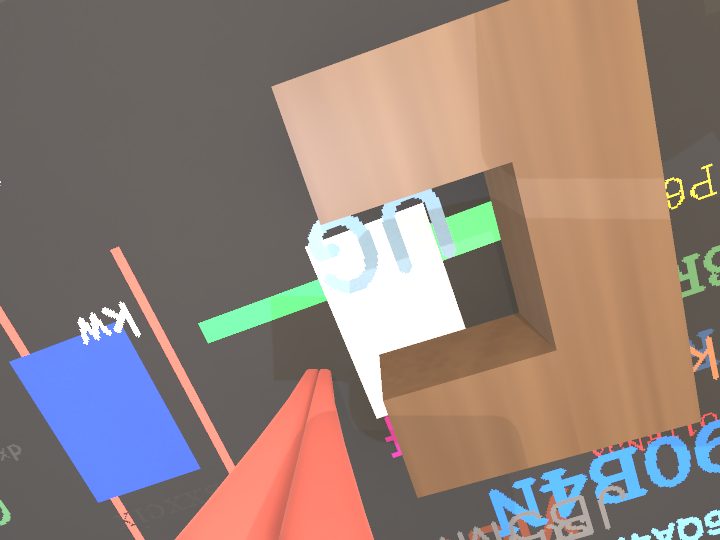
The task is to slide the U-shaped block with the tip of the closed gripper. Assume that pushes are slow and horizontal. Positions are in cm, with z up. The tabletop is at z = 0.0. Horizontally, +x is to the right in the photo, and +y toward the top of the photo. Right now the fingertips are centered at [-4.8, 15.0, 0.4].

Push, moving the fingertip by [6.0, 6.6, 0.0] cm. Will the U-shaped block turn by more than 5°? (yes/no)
yes

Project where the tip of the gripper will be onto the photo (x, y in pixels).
[608, 80]

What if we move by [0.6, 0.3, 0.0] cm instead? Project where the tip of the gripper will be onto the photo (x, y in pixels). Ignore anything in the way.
[346, 366]
